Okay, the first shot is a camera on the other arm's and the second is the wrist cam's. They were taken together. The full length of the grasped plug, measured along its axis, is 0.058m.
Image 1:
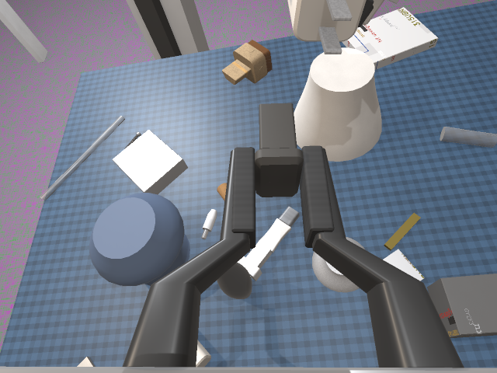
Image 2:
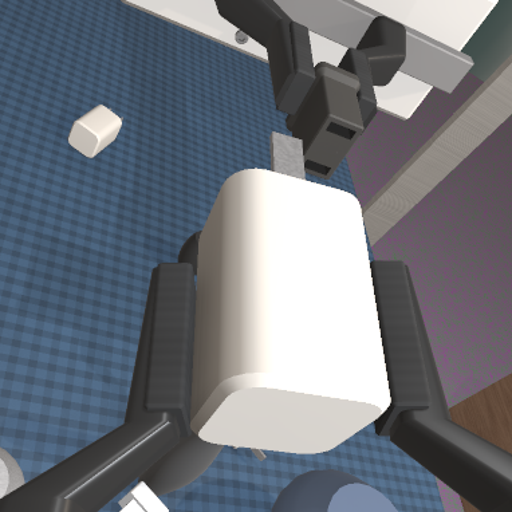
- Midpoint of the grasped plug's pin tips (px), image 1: [337, 37]
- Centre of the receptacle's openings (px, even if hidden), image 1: [275, 122]
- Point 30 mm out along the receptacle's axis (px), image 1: [272, 64]
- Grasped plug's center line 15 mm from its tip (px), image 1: [330, 15]
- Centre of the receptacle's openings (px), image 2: [328, 149]
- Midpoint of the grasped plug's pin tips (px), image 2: [273, 160]
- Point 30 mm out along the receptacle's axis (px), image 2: [340, 229]
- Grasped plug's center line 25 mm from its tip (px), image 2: [278, 255]
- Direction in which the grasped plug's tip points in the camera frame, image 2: [0.00, -0.85, 0.53]
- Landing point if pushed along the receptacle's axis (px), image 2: [268, 81]
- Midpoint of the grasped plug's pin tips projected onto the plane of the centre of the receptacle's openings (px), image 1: [351, 95]
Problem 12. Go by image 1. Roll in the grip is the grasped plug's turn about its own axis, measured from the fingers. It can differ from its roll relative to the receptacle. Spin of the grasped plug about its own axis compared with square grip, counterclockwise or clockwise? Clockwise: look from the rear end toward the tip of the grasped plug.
Clockwise
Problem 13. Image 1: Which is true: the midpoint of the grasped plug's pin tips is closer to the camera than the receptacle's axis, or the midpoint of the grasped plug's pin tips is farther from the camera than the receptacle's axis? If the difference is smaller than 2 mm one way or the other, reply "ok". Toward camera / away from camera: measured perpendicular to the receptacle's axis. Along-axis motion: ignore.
Closer
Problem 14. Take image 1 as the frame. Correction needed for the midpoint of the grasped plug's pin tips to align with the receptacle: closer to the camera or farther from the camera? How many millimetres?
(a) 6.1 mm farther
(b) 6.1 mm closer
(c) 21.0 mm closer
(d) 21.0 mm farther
a
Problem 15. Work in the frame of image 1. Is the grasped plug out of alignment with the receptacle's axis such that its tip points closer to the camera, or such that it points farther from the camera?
Closer
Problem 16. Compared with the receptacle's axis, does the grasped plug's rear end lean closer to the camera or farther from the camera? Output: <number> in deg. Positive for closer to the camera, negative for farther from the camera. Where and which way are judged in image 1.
-3
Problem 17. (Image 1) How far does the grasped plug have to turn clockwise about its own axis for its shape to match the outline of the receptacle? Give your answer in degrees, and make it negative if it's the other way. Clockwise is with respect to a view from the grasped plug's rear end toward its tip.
4
